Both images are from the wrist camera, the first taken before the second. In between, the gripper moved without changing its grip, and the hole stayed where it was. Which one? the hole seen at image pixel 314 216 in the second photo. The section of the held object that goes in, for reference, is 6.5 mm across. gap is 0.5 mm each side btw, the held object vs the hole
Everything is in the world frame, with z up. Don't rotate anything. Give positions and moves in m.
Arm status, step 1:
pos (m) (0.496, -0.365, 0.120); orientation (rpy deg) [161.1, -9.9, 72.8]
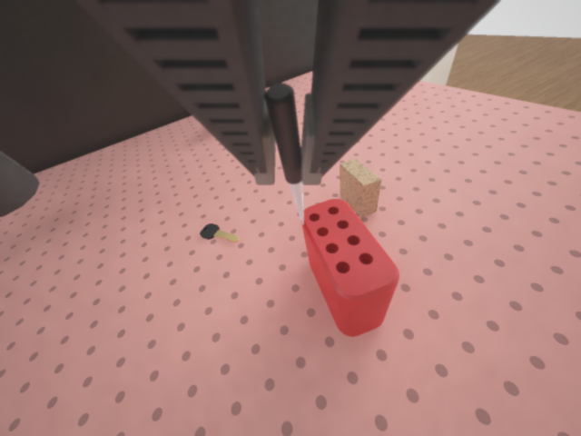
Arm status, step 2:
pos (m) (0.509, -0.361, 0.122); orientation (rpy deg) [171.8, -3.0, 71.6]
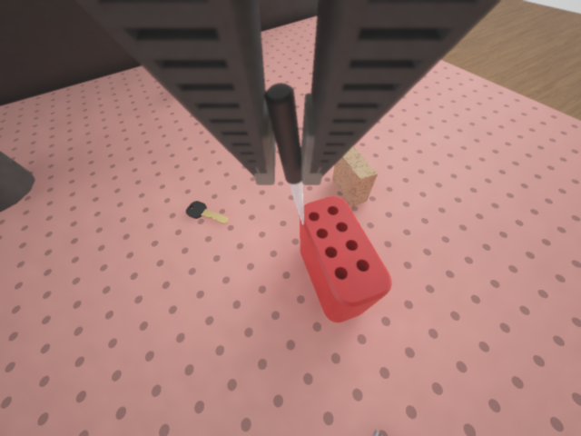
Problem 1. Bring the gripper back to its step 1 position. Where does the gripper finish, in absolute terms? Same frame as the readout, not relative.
(0.496, -0.365, 0.120)
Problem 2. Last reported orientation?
[171.8, -3.0, 71.6]
